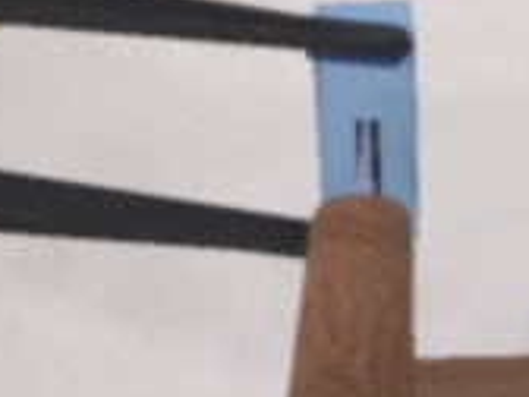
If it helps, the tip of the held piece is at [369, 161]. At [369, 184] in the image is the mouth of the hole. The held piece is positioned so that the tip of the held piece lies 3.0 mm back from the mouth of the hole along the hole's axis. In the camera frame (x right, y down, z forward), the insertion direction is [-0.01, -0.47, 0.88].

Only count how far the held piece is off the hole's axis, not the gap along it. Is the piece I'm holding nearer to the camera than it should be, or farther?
It's nearer than it should be.
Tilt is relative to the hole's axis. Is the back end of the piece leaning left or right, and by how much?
Left, 3°
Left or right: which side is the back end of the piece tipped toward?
Left
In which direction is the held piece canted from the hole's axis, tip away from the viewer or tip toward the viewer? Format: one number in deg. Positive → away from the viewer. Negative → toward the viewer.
0
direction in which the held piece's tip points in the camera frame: [0.03, -0.47, 0.88]
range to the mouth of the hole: 22.2 cm
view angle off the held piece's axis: 25°
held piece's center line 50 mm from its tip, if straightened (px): [376, 326]
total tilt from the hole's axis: 3°
